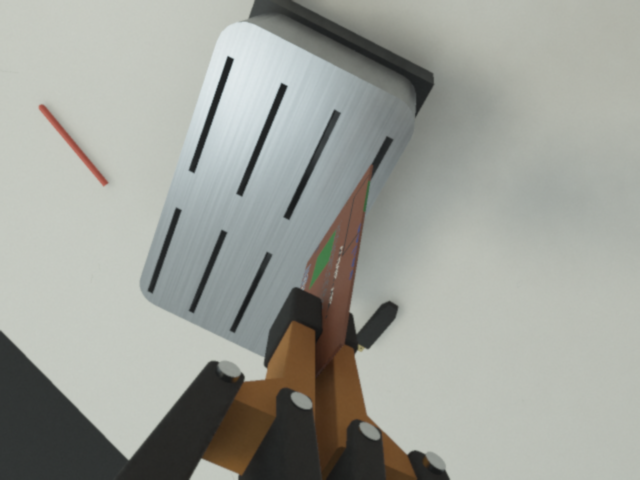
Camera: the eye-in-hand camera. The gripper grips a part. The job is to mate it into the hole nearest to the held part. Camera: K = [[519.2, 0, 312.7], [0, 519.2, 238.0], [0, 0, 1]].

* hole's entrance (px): [359, 192]
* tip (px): [337, 217]
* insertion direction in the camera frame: [0.19, -0.46, 0.87]
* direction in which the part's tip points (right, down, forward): [0.17, -0.59, 0.79]
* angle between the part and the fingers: 21°
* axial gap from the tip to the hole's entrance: 31 mm
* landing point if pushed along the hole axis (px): [347, 187]

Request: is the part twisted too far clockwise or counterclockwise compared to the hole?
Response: clockwise

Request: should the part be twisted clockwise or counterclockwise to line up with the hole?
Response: counterclockwise

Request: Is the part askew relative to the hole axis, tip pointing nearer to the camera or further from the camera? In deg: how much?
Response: nearer, 8°

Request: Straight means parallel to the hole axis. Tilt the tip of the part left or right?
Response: Right

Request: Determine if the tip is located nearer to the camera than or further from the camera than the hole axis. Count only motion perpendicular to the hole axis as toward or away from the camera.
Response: nearer
